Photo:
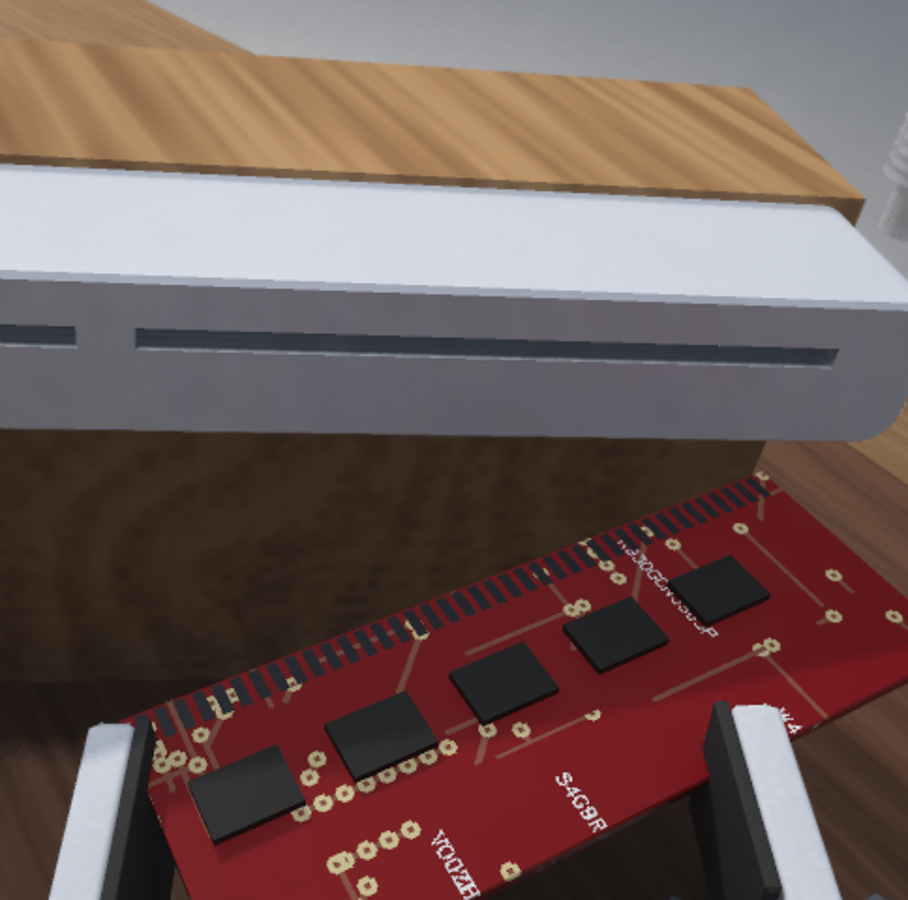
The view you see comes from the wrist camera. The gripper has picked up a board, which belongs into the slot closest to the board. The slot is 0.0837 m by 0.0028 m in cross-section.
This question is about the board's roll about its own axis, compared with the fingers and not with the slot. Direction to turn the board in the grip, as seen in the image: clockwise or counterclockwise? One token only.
counterclockwise
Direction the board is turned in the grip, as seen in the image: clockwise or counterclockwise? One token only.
clockwise
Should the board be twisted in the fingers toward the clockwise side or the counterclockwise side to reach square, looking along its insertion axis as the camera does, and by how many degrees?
the counterclockwise side, 5 degrees
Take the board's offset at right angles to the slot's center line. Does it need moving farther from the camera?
No.
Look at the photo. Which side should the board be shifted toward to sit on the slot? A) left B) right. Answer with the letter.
B
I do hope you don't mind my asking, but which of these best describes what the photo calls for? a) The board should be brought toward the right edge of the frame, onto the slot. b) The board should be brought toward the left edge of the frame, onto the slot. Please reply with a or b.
a
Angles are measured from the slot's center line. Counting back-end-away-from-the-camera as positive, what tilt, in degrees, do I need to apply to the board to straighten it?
-10 degrees
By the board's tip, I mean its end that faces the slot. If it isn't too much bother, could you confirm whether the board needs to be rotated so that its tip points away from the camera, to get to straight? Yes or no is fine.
Yes
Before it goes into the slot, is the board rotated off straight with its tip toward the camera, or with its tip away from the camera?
It's rotated with its tip toward the camera.
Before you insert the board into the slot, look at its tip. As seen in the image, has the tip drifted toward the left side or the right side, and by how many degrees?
The left side, 19 degrees
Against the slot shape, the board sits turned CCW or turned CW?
CCW
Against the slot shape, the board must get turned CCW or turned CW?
CW
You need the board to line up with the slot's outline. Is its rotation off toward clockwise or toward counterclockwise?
It's off toward counterclockwise.
